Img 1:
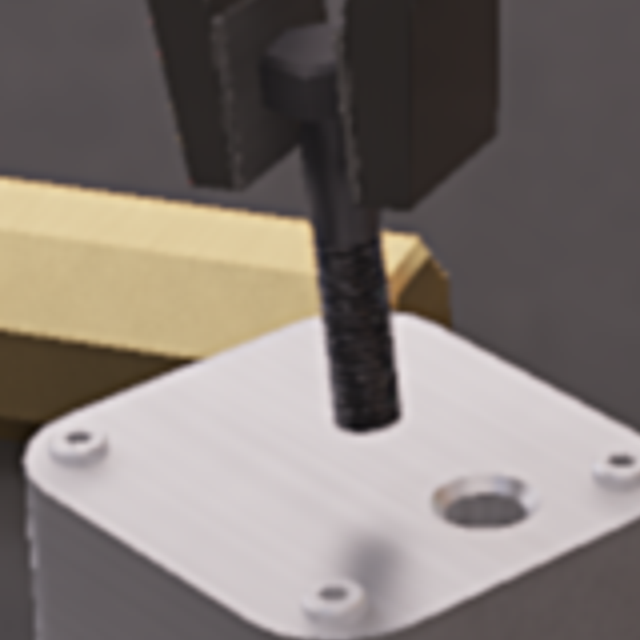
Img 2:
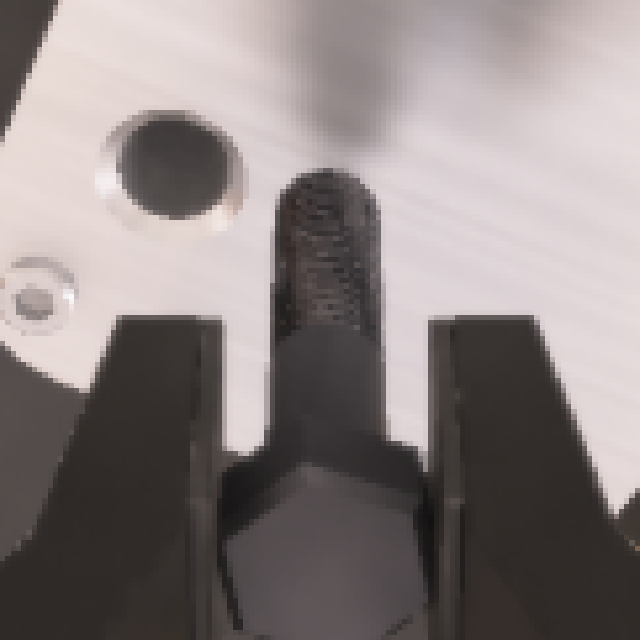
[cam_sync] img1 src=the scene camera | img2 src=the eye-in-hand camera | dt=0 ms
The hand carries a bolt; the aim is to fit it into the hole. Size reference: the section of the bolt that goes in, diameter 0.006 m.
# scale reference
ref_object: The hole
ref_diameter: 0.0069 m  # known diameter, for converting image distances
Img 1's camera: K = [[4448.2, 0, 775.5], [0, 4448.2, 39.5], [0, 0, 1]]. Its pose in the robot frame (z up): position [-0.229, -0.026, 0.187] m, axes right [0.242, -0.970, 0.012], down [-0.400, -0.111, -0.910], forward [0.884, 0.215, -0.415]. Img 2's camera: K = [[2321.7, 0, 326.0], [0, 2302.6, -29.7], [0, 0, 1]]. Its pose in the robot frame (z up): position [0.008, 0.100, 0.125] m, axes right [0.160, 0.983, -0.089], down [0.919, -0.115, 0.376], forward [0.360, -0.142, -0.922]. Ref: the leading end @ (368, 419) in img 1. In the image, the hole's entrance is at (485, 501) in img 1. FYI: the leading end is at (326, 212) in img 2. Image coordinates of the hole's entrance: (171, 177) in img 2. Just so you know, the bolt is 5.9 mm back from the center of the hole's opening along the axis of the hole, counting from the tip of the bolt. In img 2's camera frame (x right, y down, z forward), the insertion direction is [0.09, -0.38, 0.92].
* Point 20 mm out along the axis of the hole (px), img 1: (481, 281)
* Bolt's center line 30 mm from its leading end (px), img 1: (328, 76)
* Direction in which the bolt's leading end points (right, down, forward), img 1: [0.07, 0.92, 0.38]
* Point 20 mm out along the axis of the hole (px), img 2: (112, 355)
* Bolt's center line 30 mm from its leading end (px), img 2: (326, 534)
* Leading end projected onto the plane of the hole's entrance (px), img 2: (335, 165)
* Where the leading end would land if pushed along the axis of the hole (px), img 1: (370, 483)
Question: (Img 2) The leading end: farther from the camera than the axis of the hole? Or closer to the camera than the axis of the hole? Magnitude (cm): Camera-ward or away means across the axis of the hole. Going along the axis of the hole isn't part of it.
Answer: Closer, 0.35 cm
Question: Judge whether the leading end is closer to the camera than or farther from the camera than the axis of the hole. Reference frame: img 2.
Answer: Closer
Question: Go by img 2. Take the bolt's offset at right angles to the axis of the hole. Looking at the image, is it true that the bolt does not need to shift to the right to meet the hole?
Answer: Yes
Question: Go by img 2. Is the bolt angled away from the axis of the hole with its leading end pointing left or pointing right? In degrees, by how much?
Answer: Left, 5°
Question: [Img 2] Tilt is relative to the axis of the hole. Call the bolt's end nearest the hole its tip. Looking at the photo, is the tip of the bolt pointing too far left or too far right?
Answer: It's pointing too far left.
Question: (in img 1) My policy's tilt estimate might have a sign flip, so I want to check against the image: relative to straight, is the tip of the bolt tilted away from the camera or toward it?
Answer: The tip is tilted toward the camera.
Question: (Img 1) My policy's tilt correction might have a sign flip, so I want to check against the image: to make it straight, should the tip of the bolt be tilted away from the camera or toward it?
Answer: The tip should be tilted away from the camera.
